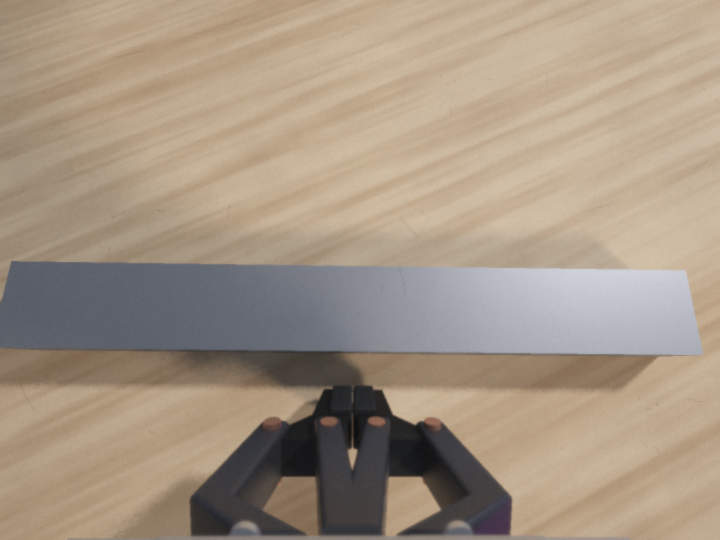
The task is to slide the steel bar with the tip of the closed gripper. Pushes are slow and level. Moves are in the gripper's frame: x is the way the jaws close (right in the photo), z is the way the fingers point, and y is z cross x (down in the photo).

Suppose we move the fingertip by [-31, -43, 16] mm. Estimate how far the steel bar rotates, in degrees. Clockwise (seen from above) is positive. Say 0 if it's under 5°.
14

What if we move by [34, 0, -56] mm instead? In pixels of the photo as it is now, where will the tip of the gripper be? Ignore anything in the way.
[523, 529]
